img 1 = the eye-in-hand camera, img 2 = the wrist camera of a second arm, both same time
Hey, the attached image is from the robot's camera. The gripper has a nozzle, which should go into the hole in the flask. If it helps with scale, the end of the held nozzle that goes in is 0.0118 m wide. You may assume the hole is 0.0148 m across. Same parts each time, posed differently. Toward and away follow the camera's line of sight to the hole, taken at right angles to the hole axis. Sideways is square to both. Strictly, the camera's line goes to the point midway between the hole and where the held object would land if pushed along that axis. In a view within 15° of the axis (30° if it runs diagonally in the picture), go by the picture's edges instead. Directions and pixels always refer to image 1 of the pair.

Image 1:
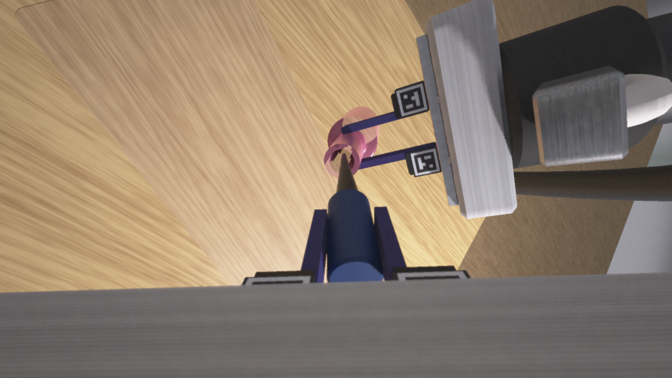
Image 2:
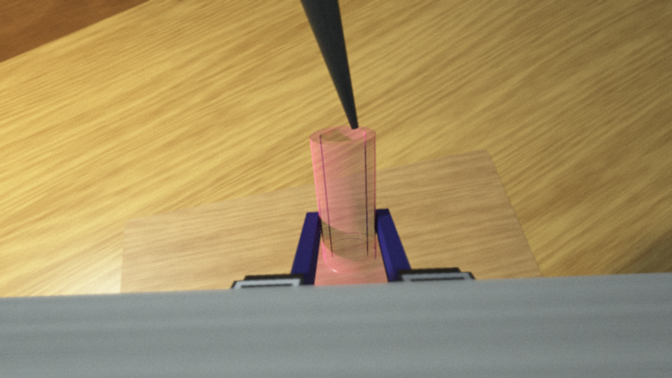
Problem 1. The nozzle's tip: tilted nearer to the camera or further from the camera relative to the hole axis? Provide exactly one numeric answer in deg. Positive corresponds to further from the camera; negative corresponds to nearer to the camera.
-4

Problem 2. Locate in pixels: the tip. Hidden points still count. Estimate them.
[343, 155]

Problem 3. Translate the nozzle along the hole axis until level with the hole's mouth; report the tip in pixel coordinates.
[344, 153]

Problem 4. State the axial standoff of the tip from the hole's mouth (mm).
3 mm

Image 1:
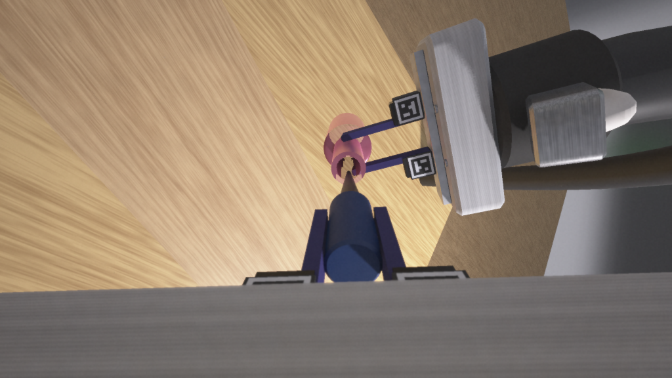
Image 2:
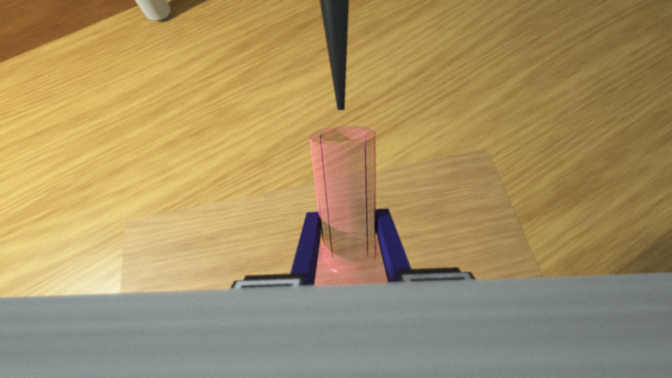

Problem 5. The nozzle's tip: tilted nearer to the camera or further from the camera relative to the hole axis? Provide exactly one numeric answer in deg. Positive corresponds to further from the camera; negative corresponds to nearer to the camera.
0

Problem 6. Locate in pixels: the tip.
[348, 172]

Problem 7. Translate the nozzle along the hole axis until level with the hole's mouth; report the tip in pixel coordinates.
[348, 168]

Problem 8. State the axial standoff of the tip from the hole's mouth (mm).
8 mm

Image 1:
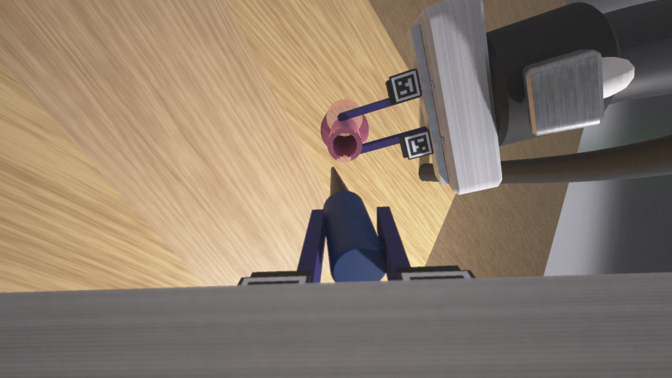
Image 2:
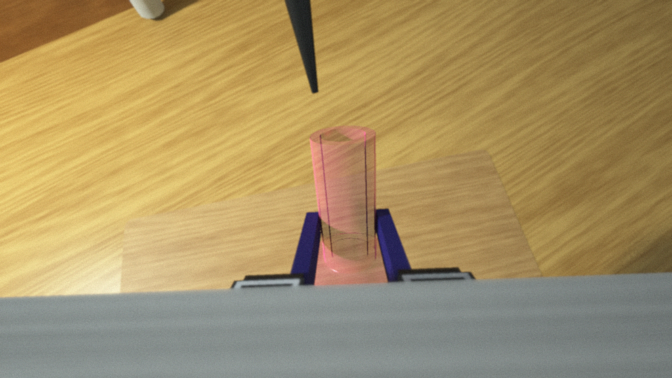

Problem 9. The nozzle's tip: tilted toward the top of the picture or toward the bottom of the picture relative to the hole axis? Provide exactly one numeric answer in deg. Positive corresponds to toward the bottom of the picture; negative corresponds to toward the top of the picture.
-2

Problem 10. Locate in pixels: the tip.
[332, 168]

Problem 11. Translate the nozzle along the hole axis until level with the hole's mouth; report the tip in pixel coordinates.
[333, 162]

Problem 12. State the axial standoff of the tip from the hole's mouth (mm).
12 mm

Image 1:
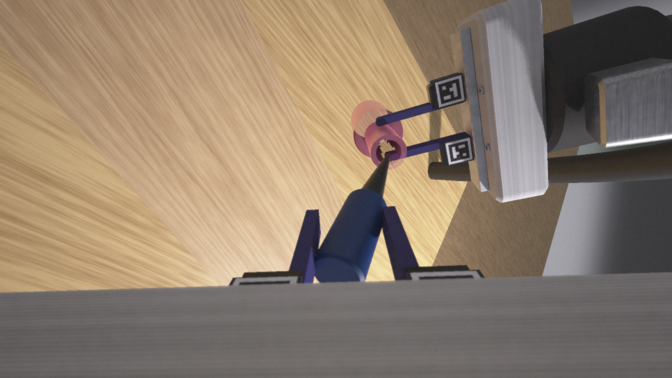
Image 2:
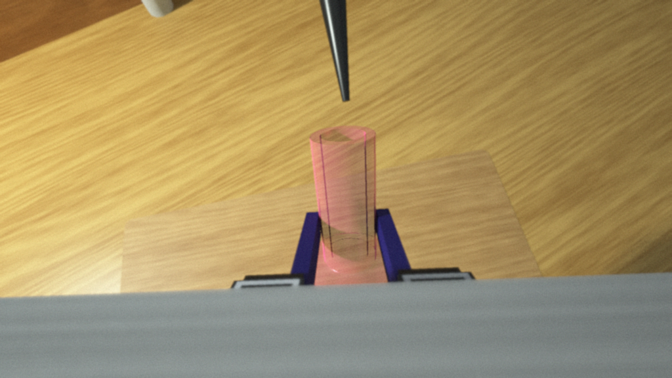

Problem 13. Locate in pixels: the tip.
[388, 155]

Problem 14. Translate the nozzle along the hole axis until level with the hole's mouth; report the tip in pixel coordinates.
[385, 150]

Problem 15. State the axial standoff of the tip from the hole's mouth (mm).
10 mm

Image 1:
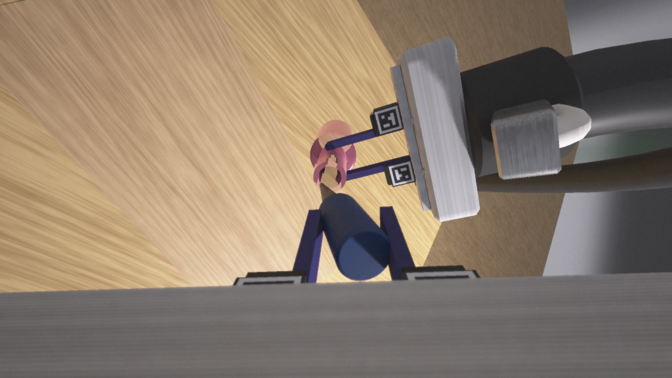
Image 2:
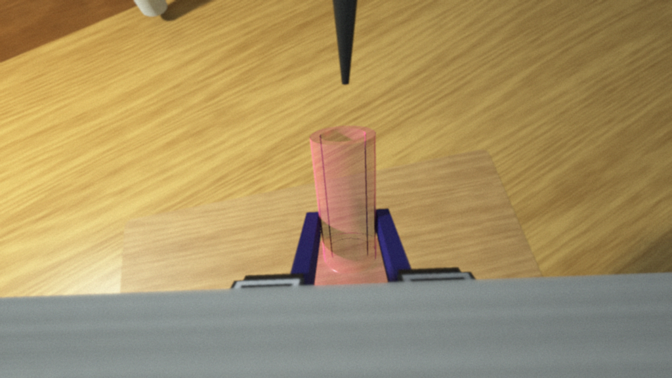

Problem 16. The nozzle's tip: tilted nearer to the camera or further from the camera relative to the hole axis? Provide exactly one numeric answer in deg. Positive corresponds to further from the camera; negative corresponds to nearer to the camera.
+9

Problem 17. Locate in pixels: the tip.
[321, 184]

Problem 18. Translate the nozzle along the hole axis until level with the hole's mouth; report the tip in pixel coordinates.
[323, 176]

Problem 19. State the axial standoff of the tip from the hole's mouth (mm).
15 mm
